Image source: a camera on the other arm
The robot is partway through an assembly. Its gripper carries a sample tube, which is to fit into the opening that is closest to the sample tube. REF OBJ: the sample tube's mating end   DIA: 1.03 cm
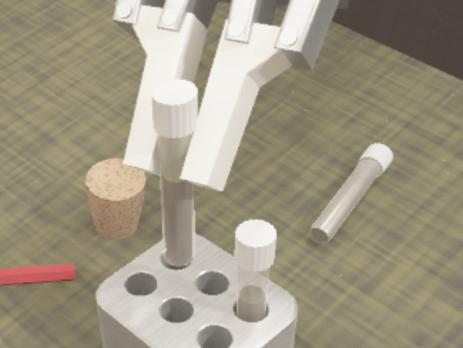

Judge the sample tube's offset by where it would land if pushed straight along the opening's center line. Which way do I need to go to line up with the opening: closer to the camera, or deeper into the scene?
Closer to the camera.
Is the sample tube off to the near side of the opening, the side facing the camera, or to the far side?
far
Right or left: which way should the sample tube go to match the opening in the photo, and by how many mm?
Left, 2 mm
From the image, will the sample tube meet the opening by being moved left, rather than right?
Yes
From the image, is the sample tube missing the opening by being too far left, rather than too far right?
No
